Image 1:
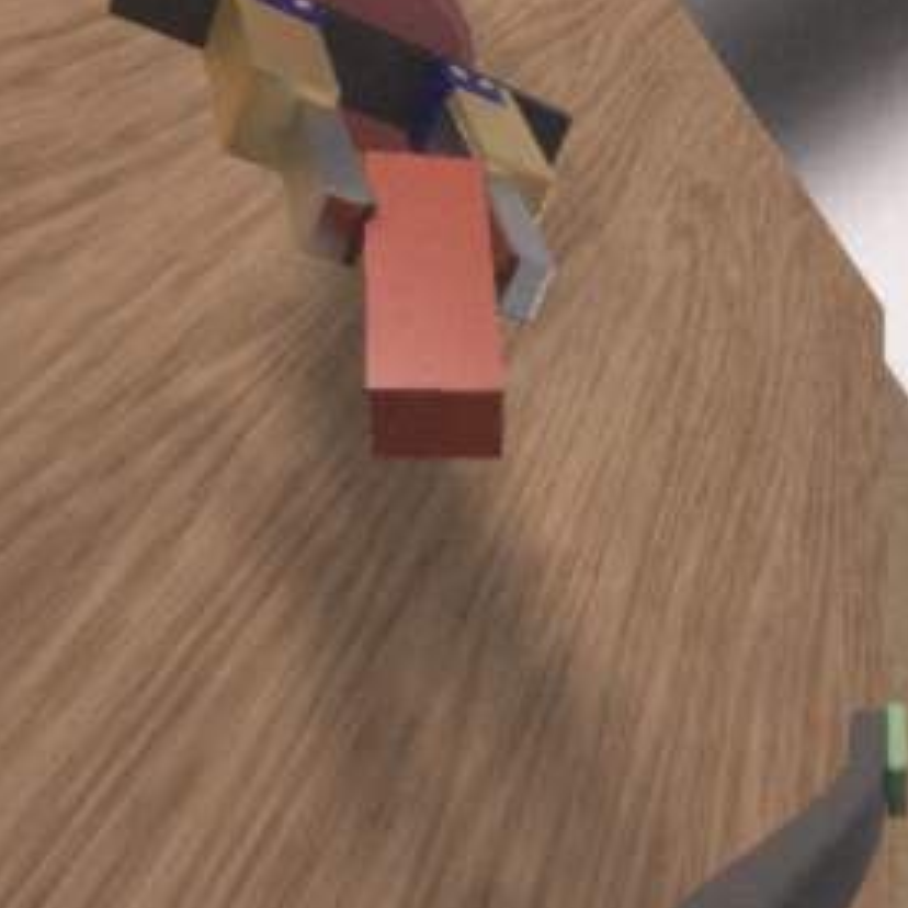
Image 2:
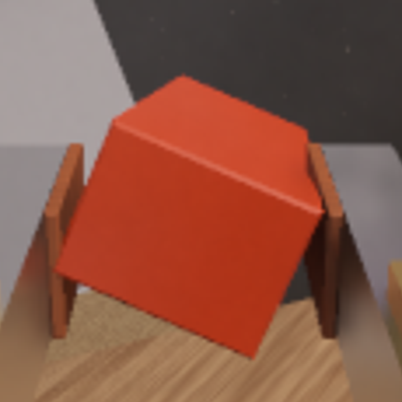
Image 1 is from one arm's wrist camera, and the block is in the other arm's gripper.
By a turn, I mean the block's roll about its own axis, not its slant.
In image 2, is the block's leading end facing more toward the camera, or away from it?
Away
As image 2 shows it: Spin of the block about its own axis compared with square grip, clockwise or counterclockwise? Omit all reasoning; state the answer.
Clockwise
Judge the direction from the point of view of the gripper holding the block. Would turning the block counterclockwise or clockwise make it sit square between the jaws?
Counterclockwise
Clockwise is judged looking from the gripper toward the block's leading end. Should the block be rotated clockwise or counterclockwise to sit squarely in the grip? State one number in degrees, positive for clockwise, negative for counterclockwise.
-23.2
